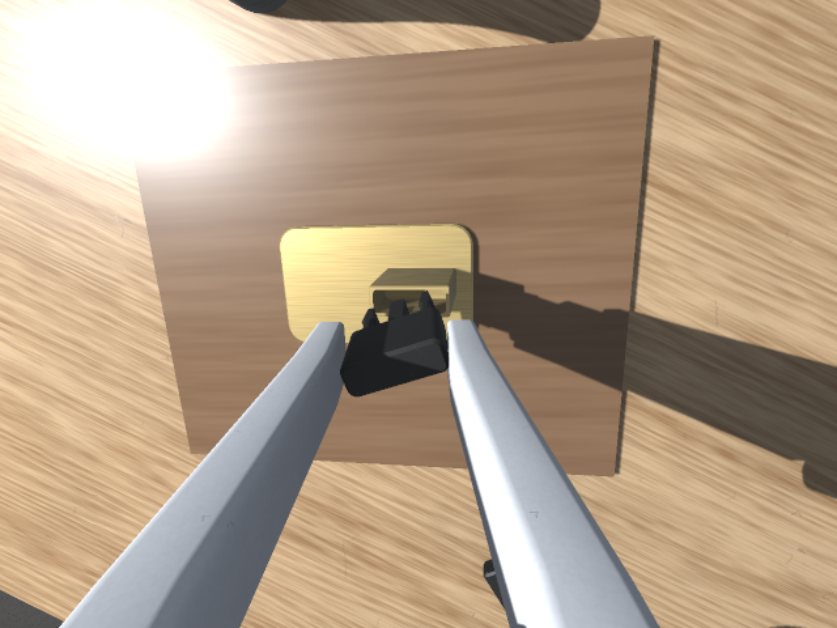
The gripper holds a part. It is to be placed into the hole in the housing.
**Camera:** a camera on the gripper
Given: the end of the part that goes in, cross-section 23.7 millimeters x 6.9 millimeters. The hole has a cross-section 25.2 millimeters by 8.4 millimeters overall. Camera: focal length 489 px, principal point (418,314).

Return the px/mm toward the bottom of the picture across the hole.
2.8
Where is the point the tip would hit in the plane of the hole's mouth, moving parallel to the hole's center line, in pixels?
(402,305)
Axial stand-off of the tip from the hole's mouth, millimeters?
4 mm
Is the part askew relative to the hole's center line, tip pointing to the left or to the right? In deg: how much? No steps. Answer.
left, 8°
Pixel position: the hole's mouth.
(409,301)
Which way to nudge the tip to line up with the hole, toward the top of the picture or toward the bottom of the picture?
up
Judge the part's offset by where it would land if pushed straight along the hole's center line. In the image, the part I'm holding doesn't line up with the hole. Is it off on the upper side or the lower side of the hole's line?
lower
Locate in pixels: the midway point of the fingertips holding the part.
(396,347)
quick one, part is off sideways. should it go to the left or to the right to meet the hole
to the right
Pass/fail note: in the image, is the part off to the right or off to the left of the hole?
Off to the left
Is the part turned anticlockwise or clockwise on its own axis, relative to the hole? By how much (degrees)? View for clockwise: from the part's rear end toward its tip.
anticlockwise, 16°
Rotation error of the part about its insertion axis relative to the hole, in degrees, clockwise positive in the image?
-16
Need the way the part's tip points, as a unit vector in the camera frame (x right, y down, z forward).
[0.01, -0.37, 0.93]
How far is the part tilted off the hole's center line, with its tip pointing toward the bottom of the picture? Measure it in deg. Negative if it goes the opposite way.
-5
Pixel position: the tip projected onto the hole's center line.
(407,304)
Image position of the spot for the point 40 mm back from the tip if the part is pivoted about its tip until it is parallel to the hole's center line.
(372,353)
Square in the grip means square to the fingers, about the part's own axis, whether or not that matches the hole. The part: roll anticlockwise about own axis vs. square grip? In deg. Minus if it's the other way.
18
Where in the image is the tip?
(400,309)
